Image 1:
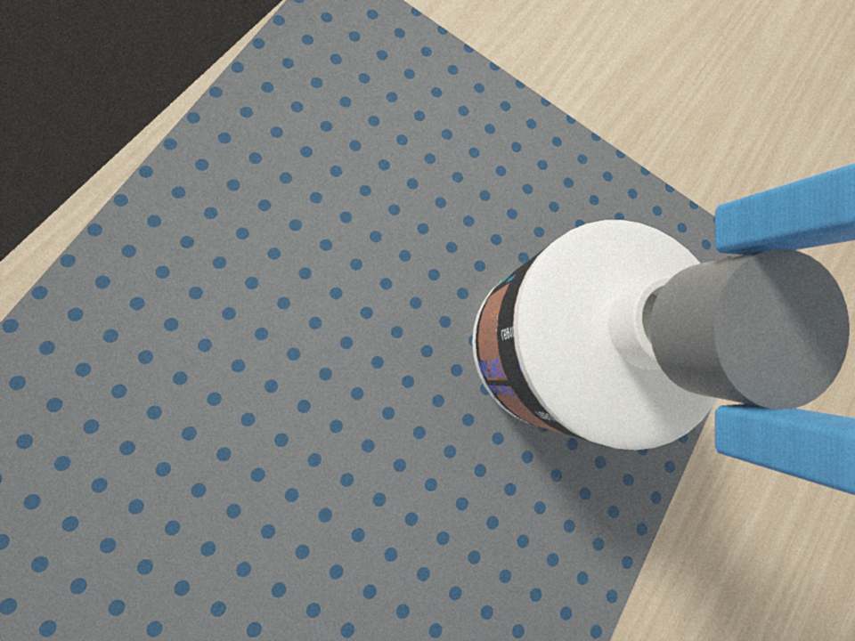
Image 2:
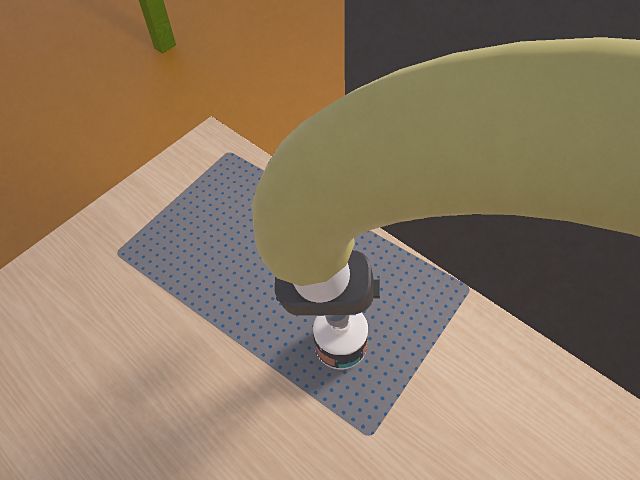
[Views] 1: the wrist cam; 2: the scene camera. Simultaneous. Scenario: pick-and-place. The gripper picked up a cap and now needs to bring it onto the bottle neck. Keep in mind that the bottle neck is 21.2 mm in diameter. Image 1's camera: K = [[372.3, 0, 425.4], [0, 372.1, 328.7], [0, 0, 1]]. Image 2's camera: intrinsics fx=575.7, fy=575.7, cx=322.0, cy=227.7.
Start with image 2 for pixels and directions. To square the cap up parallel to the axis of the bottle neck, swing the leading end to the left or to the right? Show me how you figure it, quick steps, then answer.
Leading end at (337, 316)
10 mm back along its center line: (336, 311)
If it were straight, that would be at (337, 311)
The difference has a component of 1.2 px to the left
At about 0.93 px/mm, that's 1.2 / 0.93 = 1.3 mm
Its rear end leans asin(1.3 / 10) = 7° that way, so its leading end points to the right
Final answer: Left
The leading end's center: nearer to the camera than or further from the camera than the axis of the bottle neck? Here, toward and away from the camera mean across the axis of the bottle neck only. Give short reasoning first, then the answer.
Image 2: leading end at (337, 316), bottle neck at (340, 321)
Image 1: leading end at (707, 329), bottle neck at (676, 321)
Let g be the gap along the axis, d the offset away from image 2's camera, and s the offset to the right in image 2
s ≈ -2.8 mm
In image 2 it looks 6.2 mm out along the axis: 0.45 g + 0.9 d = 6.2
In image 1 it looks 4.6 mm out along the axis: 0.68 g - 0.73 d + 0.07 s = 4.6
Solving: g = 9.4 mm, d = 2.2 mm
Final answer: Further
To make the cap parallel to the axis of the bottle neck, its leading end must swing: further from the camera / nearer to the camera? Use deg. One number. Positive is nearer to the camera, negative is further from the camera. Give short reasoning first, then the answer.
Leading end at (337, 316)
10 mm back along its center line: (336, 311)
If it were straight, that would be at (337, 311)
The difference has a component of 0.0 px nearer to the camera
At about 0.83 px/mm, that's 0.0 / 0.83 = 0.0 mm
Its rear end leans asin(0.0 / 10) = 0° that way
Final answer: 0
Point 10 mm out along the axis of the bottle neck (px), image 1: (717, 314)
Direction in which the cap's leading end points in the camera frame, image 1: [-0.15, 0.00, 0.99]
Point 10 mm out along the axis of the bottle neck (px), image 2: (340, 317)
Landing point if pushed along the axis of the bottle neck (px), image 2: (337, 320)
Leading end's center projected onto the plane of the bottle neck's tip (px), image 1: (670, 334)
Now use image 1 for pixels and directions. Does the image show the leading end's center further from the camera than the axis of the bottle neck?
No
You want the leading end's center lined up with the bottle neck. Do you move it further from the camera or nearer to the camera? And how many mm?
2.5 mm further
